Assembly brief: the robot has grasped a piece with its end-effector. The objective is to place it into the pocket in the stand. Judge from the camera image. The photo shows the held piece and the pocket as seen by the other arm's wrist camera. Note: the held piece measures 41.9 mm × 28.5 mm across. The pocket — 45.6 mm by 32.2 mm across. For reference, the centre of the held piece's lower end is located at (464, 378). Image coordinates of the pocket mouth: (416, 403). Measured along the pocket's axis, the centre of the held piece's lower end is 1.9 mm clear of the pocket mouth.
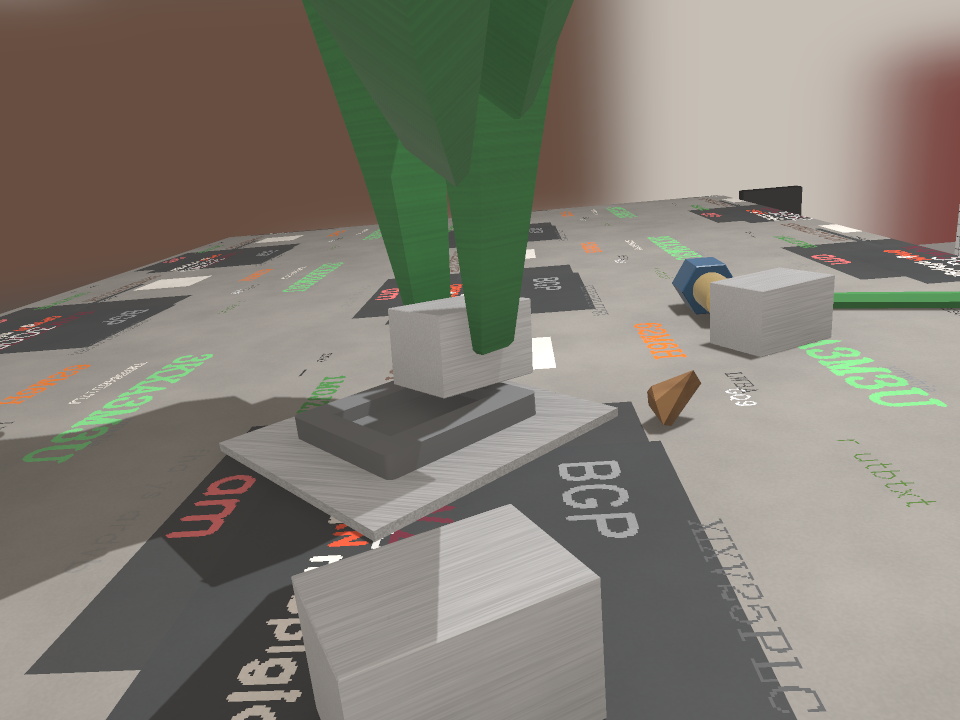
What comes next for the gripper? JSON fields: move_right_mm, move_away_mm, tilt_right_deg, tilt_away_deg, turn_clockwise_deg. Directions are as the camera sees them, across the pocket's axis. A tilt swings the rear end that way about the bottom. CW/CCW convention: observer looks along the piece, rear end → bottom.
{"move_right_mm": -17.6, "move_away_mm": -15.1, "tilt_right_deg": -2, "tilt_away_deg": -3, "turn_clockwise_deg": -1}
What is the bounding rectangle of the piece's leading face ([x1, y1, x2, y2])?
[394, 361, 532, 398]
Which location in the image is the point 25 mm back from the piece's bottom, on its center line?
(460, 310)
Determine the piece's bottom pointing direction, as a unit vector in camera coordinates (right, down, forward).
[0.05, 0.97, 0.23]
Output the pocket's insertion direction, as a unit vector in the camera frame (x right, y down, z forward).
[0.09, 0.95, 0.29]
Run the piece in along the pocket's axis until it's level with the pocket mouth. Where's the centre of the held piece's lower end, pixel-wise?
(464, 383)
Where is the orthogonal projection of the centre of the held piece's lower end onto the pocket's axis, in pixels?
(415, 398)
